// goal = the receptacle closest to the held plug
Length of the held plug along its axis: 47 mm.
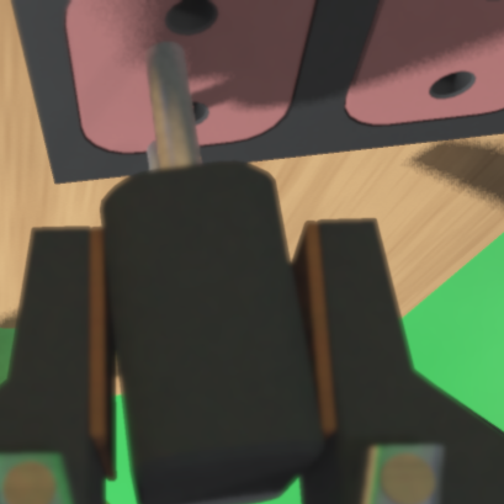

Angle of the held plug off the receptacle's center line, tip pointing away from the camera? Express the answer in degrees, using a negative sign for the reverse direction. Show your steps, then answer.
If it were straight, the held plug would be seen about 56° from end-on
It's seen about 56° from end-on
Its tail end leans 56 - 56 = 0°
Answer: 0
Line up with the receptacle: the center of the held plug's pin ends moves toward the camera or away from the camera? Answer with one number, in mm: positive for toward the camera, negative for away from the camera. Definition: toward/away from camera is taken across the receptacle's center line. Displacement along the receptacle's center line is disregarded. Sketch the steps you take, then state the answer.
Tip at [163, 101], receptacle at [188, 70]
Gap along the axis ≈ 4.5 mm
Pushed straight in, it lands at [159, 70]
Its miss has a component of 5.3 px toward the camera
Scale that way ≈ 5.07 px/mm
Offset = 5.3 / 5.07 = 1.0 mm
Answer: -1.0
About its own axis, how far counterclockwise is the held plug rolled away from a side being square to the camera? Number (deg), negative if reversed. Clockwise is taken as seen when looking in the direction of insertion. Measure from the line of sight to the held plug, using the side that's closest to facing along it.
-5
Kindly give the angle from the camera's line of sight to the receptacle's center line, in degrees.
54
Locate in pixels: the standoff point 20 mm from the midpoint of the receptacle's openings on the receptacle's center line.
[211, 216]
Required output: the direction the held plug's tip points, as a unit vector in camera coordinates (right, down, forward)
[-0.12, -0.95, 0.29]
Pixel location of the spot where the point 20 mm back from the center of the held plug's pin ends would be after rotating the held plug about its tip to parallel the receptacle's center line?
[184, 252]
